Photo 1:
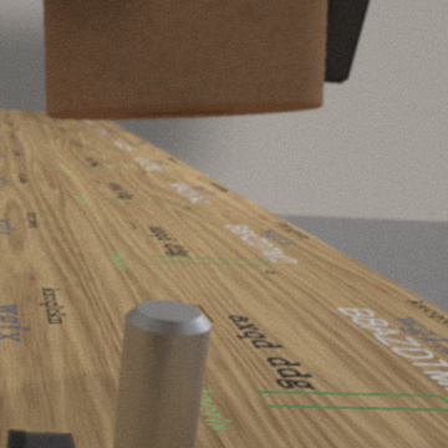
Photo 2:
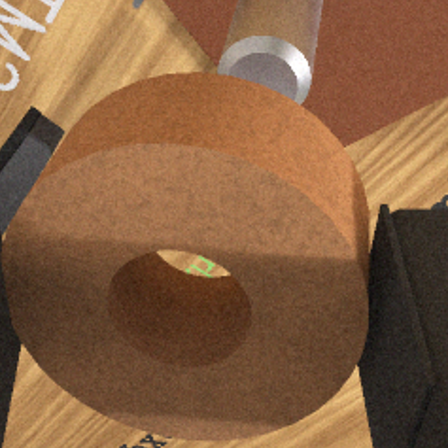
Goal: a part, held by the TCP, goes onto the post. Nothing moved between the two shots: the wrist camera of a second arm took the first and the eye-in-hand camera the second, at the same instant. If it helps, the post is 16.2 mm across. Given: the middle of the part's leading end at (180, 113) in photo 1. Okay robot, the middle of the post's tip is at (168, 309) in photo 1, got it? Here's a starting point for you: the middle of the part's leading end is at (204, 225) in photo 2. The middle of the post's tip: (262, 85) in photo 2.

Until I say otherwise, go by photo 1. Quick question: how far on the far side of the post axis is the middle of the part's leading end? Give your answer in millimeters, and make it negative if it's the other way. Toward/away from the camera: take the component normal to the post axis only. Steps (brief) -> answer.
Photo 1: leading end at (180, 113), post at (168, 309)
Photo 2: leading end at (204, 225), post at (262, 85)
Let g be the gap along the axis, d the offset away from photo 1's camera, and s the offset to the right in photo 1
s ≈ -1.8 mm
In photo 1 it looks 33.4 mm out along the axis: 0.95 g + 0.31 d = 33.4
In photo 2 it looks 20.4 mm out along the axis: 0.53 g - 0.66 d + 0.54 s = 20.4
Solving: g = 36.2 mm, d = -3.3 mm
Answer: -3.3
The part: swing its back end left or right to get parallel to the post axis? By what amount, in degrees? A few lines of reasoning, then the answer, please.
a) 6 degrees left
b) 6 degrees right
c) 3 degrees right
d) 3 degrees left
Leading end at (180, 113)
10 mm back along its center line: (180, 51)
If it were straight, that would be at (187, 51)
The difference has a component of 6.3 px left
At about 6.09 px/mm, that's 6.3 / 6.09 = 1.0 mm
Its back end leans asin(1.0 / 10) = 6° that way, so its leading end points right
Answer: b
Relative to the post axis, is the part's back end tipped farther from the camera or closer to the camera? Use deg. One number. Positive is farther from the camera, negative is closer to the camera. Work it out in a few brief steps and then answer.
If it were straight, the part would be seen about 87° from end-on
It's seen about 93° from end-on
Its back end leans 93 - 87 = 6° farther from the camera, so its leading end points closer to the camera
Answer: +6
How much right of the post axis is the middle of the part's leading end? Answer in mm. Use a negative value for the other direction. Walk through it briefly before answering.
Leading end at (180, 113), post at (168, 309)
Gap along the axis ≈ 36.1 mm
Pushed straight on, it lands at (158, 314)
Its miss has a component of 9.7 px left
Scale that way ≈ 5.43 px/mm
Offset = 9.7 / 5.43 = 1.8 mm
Answer: -1.8
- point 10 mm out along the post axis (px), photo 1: (174, 258)
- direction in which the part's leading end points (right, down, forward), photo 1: [0.03, 0.98, 0.19]
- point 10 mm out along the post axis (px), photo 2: (254, 117)
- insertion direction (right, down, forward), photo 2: [0.18, -0.70, 0.69]
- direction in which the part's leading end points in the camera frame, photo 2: [0.18, -0.59, 0.79]
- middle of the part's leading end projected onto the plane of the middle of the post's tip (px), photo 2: (240, 88)
